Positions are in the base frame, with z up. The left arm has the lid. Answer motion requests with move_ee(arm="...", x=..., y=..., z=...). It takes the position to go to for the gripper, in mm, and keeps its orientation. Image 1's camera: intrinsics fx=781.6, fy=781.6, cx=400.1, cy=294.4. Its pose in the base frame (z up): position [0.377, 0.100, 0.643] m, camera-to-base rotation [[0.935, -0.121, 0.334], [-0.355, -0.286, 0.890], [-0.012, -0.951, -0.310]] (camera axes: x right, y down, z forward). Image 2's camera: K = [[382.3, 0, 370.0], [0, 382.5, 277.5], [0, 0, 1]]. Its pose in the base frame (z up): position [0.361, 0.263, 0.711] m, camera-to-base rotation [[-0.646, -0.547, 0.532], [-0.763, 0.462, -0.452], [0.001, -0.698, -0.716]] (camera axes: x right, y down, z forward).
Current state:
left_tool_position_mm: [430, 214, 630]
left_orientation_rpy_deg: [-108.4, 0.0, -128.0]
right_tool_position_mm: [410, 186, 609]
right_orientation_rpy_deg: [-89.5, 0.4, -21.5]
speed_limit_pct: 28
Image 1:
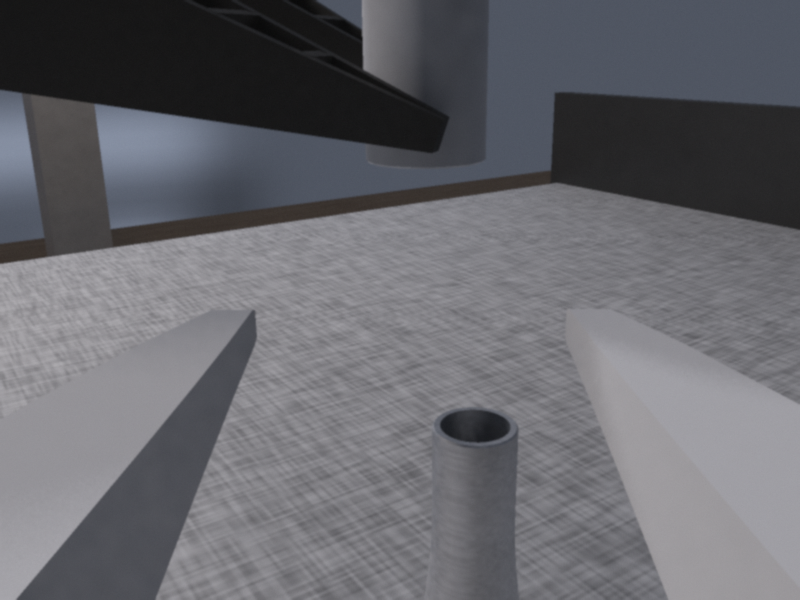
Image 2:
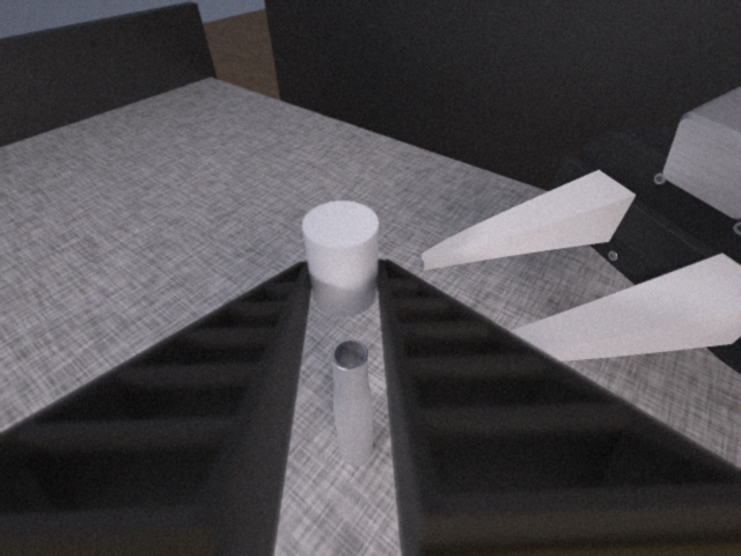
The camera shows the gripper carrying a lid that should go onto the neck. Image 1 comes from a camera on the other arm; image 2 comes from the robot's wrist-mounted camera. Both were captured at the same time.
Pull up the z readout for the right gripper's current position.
609 mm
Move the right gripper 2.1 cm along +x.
move_ee(arm="right", x=431, y=186, z=609)
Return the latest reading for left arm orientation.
[-108.4, 0.0, -128.0]
